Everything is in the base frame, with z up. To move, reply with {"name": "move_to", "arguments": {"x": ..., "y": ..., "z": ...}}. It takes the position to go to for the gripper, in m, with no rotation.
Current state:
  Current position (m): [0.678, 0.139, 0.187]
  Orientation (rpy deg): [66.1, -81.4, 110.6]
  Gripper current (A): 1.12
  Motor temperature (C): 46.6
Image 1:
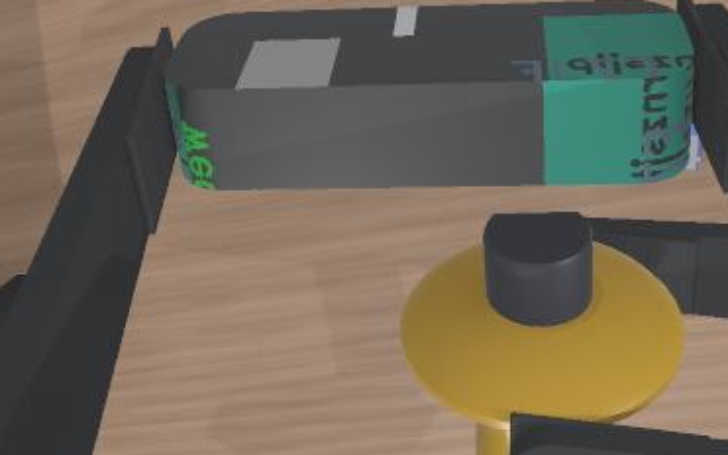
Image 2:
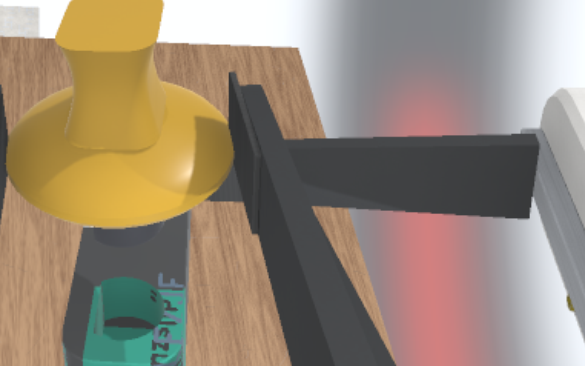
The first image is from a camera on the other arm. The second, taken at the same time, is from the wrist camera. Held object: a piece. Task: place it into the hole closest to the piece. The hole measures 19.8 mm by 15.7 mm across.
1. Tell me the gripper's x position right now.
0.678 m

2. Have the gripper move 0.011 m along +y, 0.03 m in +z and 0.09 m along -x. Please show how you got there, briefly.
Now at [0.678, 0.139, 0.187]
Move by [-0.090, 0.011, 0.030]
x: 0.678 - 0.090 = 0.588
y: 0.139 + 0.011 = 0.150
z: 0.187 + 0.030 = 0.217
Answer: {"name": "move_to", "arguments": {"x": 0.588, "y": 0.150, "z": 0.217}}

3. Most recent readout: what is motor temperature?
46.6 C
